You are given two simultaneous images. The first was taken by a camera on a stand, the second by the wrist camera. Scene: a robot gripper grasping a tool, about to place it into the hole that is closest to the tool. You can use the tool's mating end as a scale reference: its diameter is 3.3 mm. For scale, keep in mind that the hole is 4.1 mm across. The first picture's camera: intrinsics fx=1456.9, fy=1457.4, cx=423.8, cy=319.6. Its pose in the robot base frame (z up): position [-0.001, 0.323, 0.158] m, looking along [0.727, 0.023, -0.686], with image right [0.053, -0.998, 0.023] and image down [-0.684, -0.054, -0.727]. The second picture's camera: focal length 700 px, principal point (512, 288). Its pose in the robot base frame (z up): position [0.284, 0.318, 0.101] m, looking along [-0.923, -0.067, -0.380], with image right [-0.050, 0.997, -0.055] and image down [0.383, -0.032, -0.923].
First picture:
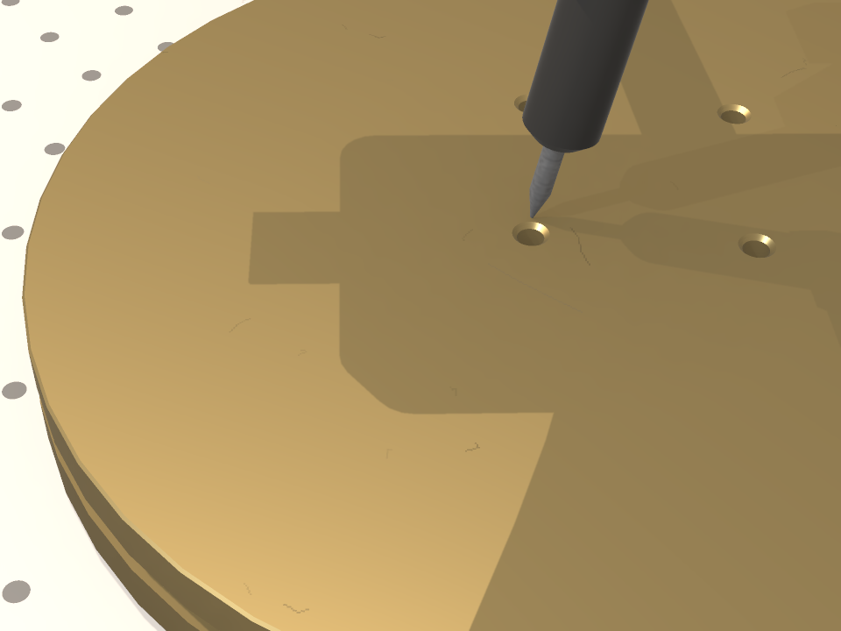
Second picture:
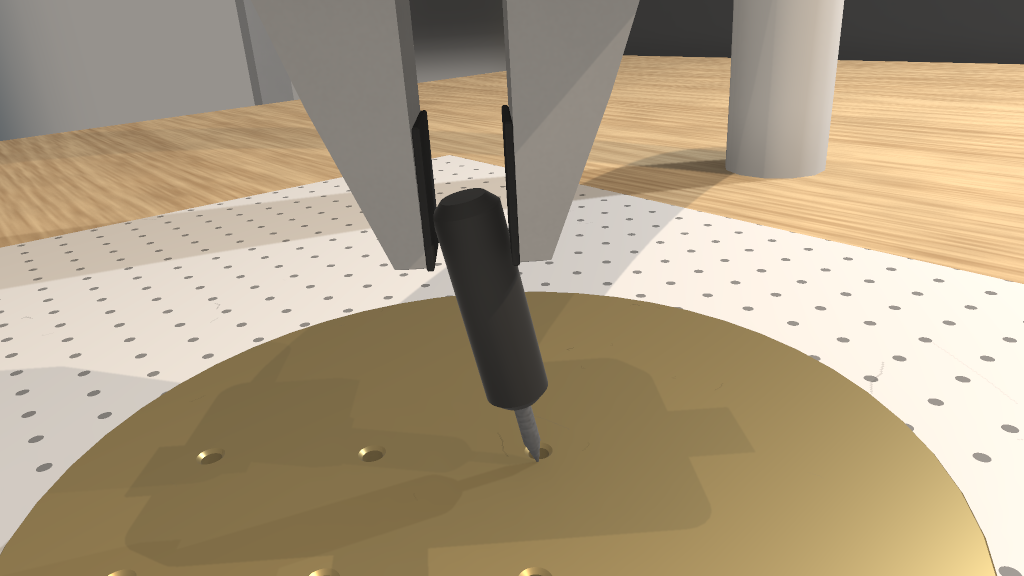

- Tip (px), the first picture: (531, 217)
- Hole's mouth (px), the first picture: (530, 233)
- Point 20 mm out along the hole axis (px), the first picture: (541, 124)
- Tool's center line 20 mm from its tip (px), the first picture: (567, 107)
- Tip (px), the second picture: (537, 461)
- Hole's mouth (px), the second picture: (538, 450)
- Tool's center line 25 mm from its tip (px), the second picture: (506, 351)
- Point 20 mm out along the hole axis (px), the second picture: (534, 362)
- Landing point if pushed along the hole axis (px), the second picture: (537, 462)
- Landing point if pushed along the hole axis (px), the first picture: (531, 218)
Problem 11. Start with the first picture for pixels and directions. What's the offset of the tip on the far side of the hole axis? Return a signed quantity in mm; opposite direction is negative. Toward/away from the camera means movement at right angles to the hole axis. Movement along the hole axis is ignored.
3.7
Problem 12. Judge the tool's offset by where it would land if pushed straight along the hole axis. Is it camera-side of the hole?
No.
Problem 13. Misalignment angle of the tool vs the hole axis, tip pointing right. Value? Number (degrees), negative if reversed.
-10.3
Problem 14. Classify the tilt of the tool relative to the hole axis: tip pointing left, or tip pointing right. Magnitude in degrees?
Left, 10.3°
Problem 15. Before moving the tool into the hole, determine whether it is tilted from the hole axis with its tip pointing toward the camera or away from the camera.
Toward
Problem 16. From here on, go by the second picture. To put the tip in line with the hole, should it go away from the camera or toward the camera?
Away
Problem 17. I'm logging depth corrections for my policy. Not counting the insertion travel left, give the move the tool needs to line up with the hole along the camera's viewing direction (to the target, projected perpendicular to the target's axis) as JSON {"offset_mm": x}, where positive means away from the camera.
{"offset_mm": 3.7}
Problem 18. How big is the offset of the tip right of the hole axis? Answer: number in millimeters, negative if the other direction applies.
-0.3
